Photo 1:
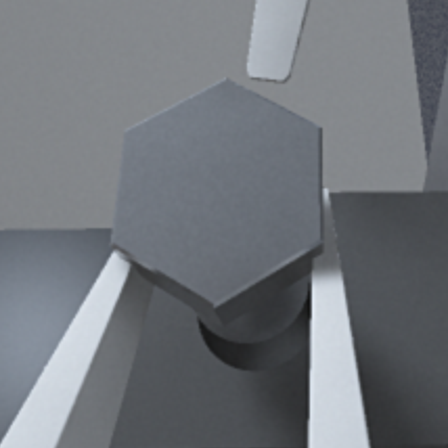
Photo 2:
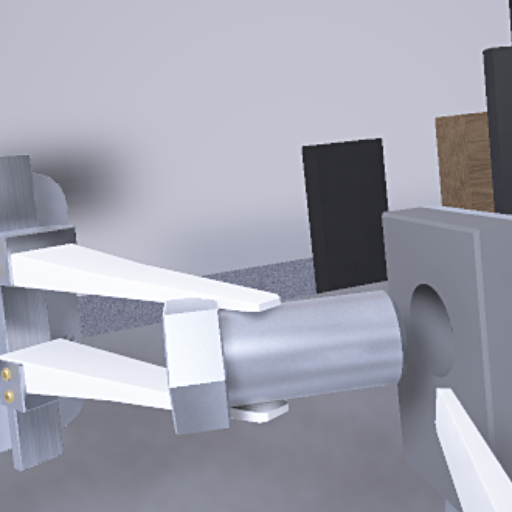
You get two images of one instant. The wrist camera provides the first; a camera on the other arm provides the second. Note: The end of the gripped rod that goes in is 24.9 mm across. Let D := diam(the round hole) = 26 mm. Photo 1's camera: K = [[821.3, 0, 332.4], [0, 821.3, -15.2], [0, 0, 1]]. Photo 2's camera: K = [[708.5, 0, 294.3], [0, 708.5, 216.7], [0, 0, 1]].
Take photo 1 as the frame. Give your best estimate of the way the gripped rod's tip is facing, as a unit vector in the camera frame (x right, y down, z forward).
[-0.01, 0.54, 0.84]
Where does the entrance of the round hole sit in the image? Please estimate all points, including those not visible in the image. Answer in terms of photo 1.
(257, 308)
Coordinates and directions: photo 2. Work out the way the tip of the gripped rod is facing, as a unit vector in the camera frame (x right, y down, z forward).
[0.98, -0.11, 0.14]
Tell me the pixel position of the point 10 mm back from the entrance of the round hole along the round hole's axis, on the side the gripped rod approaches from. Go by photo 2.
(397, 336)
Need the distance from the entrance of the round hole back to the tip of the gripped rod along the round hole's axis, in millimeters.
11.3
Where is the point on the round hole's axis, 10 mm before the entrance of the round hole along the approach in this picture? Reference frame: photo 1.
(254, 291)
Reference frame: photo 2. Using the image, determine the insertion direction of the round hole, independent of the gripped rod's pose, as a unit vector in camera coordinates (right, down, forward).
[0.95, -0.13, 0.27]
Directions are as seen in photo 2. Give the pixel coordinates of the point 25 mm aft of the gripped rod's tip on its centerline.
(304, 347)
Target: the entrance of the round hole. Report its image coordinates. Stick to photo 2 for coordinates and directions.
(430, 330)
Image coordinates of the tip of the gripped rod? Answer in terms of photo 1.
(250, 281)
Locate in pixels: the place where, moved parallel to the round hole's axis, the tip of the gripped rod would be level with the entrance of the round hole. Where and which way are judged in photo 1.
(253, 300)
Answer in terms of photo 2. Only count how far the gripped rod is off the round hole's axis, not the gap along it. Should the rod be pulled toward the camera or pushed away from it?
pushed
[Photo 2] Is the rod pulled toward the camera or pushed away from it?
pulled
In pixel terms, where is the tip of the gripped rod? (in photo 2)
(395, 335)
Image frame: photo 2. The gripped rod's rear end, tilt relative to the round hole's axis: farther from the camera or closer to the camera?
farther
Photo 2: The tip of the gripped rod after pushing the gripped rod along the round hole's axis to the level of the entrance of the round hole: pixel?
(433, 328)
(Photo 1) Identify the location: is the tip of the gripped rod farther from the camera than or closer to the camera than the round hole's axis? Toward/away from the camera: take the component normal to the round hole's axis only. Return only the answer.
farther
